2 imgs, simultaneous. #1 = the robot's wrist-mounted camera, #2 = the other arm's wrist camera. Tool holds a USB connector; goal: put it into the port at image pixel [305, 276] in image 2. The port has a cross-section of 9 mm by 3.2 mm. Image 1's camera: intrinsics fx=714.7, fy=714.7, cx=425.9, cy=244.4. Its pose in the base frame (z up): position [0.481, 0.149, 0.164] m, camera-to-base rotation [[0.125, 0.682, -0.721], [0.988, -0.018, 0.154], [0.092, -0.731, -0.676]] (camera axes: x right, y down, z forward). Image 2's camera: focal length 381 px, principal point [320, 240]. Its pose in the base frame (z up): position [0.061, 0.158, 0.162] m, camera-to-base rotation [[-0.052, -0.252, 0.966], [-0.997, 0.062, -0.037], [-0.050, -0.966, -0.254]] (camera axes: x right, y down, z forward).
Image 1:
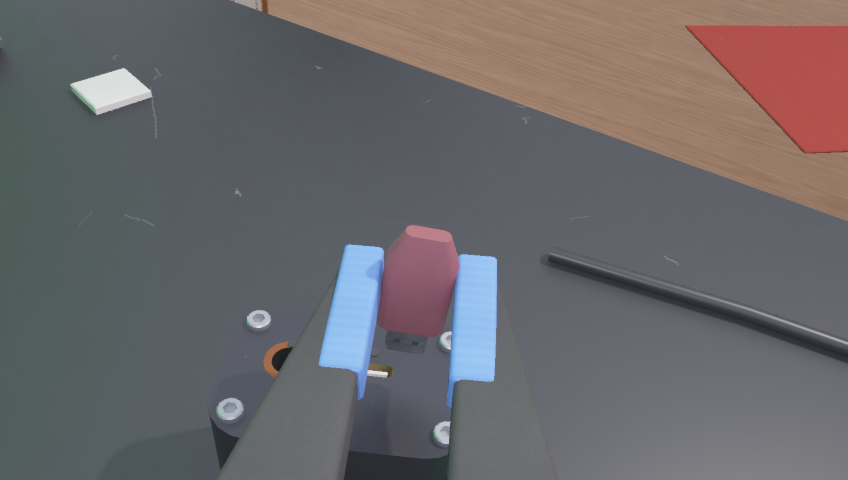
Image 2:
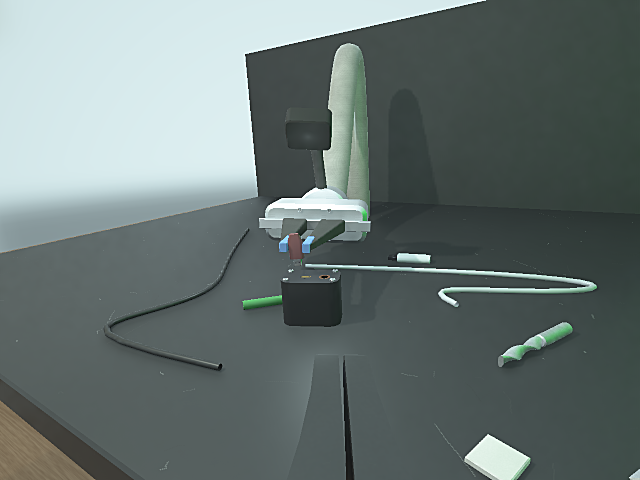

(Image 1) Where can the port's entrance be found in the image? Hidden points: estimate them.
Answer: [371, 369]
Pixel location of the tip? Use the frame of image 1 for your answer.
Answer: [404, 347]
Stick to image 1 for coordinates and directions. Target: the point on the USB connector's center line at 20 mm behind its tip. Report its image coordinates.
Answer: [419, 276]
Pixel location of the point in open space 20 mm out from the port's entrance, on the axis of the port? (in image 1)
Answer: [376, 305]
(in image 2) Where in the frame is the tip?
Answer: [298, 265]
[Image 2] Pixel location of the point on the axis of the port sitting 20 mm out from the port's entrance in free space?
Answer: [304, 255]
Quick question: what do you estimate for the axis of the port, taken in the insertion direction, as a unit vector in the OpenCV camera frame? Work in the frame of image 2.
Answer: [0.05, 0.97, 0.25]
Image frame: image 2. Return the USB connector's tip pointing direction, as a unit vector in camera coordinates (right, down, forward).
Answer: [0.12, 0.96, 0.27]
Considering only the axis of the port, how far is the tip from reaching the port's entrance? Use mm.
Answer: 10.2 mm
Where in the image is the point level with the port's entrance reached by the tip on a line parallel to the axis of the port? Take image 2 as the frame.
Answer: [299, 276]
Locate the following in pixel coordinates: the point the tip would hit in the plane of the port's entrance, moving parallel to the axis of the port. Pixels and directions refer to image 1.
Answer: [400, 379]
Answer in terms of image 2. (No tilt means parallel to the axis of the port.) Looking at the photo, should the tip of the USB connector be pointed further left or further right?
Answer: It should be pointed further left.
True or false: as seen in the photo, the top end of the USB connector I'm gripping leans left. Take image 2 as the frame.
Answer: True
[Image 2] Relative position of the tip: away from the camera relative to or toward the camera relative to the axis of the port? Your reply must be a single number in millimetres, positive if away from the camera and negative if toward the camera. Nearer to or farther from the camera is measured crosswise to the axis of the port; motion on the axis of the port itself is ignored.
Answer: 2.8
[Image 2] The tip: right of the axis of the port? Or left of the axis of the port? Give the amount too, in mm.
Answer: 5.8 mm left
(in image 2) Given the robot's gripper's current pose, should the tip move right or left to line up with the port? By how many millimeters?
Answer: 5.8 mm right
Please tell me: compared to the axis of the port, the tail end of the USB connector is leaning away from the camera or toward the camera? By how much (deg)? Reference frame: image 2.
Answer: 1° toward
